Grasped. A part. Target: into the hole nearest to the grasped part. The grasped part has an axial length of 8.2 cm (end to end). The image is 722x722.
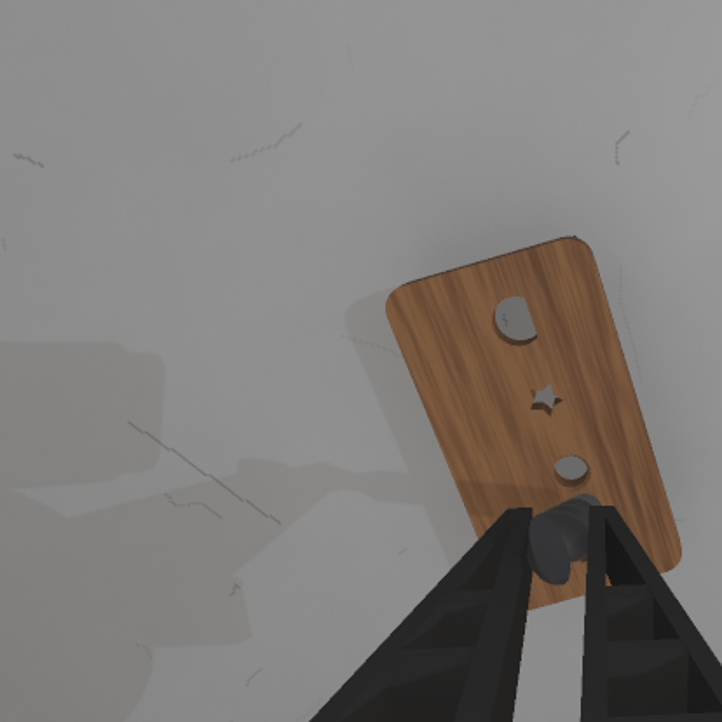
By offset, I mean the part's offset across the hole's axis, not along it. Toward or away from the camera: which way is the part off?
Away from the camera

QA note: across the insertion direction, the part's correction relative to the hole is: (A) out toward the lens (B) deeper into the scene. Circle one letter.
A

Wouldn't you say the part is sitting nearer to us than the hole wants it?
No

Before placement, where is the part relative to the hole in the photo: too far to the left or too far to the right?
It's too far to the right.

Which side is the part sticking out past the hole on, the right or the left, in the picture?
right

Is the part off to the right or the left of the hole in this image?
The right

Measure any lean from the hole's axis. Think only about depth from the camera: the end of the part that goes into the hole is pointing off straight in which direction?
Away from the camera

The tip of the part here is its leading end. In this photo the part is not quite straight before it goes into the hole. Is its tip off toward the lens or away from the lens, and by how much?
Away from the lens, 26°

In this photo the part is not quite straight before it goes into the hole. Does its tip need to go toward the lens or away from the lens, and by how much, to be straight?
Toward the lens, 26°

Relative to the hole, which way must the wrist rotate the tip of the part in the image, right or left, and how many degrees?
Left, 3 degrees

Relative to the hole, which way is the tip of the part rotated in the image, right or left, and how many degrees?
Right, 3 degrees
